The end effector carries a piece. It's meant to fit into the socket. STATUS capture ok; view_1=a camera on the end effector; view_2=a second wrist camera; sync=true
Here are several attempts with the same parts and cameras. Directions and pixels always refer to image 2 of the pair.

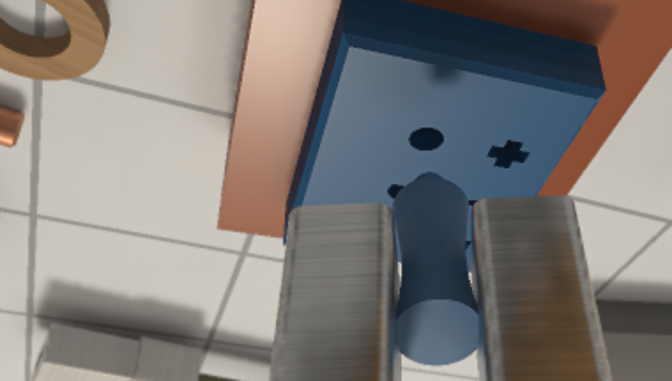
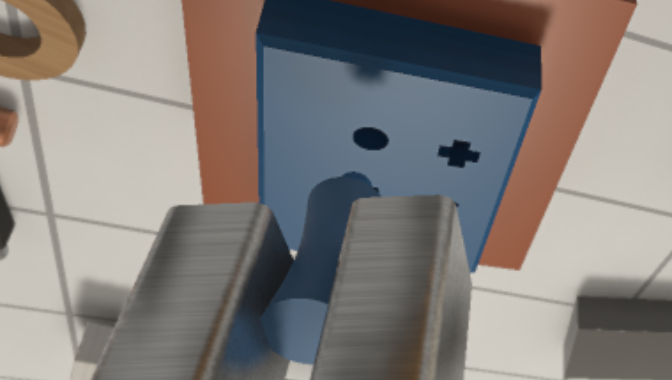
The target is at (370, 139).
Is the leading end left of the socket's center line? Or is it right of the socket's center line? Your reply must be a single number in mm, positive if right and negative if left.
-1.1
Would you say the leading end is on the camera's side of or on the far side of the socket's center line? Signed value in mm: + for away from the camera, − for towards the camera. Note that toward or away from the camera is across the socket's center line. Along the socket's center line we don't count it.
-3.5

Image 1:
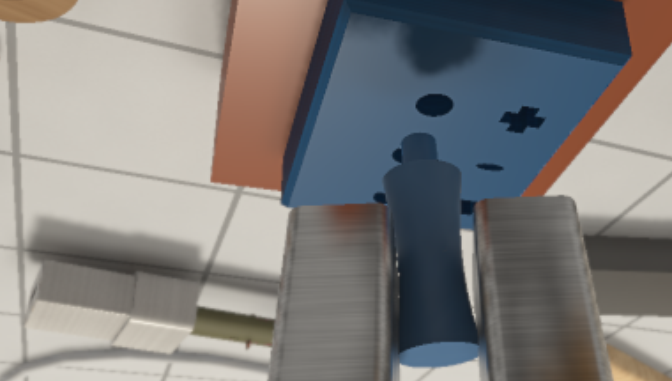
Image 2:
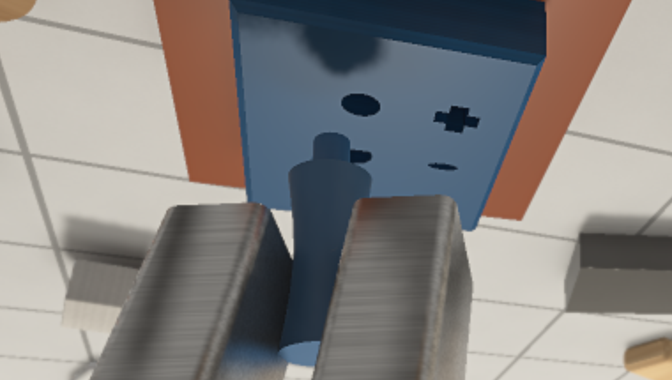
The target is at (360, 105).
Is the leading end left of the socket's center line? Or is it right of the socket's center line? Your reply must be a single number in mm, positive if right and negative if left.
-3.1
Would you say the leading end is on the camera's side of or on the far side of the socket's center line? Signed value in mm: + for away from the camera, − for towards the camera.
-1.7

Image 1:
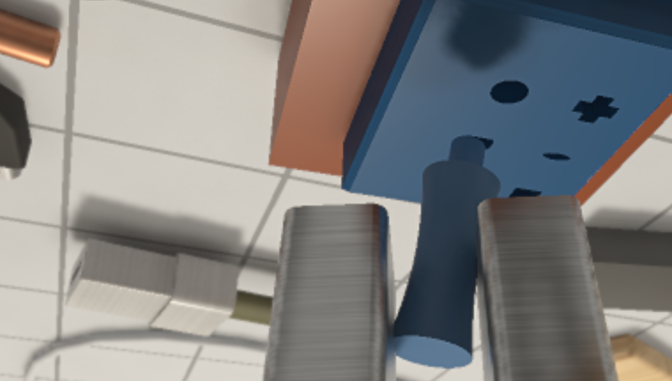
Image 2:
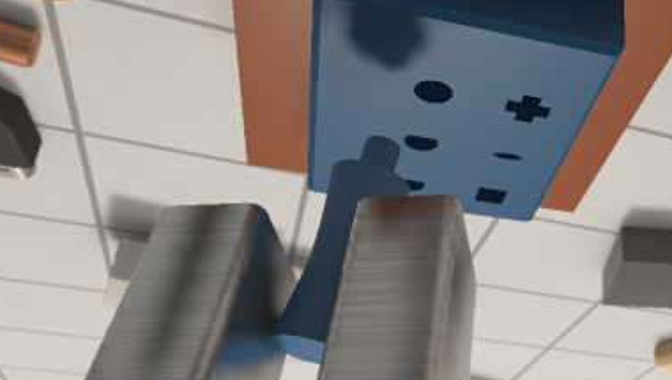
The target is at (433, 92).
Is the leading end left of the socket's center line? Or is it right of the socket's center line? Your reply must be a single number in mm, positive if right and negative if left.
-5.6

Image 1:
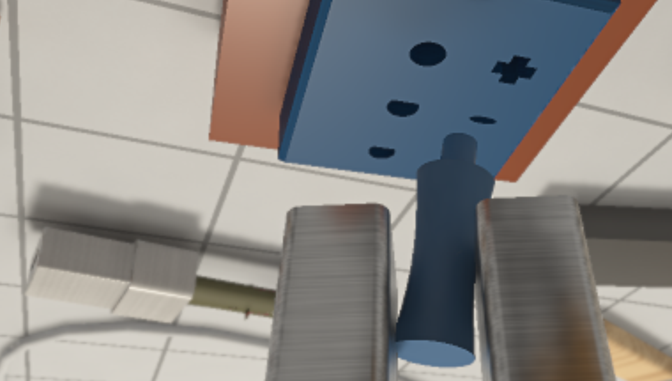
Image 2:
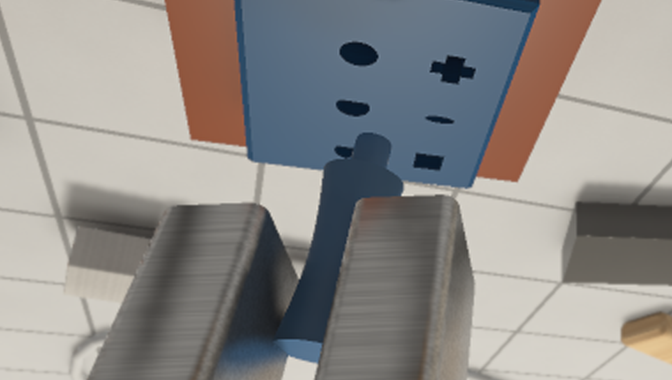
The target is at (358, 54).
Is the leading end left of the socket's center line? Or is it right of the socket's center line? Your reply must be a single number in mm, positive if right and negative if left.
3.1
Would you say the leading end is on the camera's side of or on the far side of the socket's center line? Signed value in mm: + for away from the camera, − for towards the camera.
-2.5

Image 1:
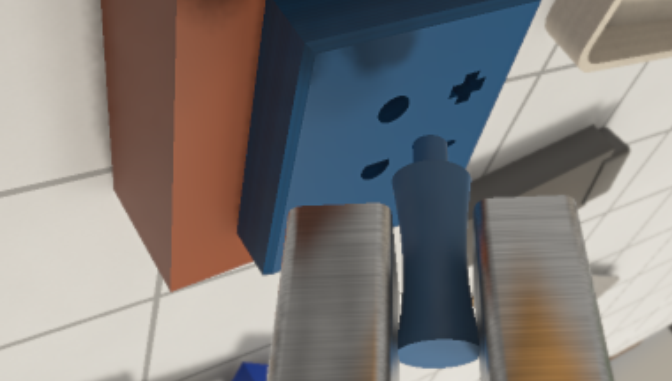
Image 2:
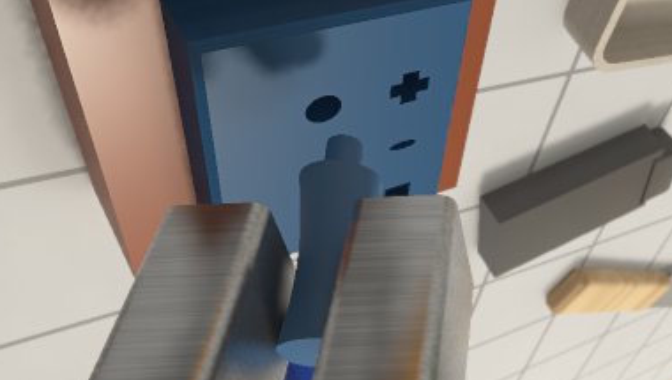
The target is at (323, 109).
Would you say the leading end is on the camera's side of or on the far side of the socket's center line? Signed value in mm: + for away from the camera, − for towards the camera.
-3.9
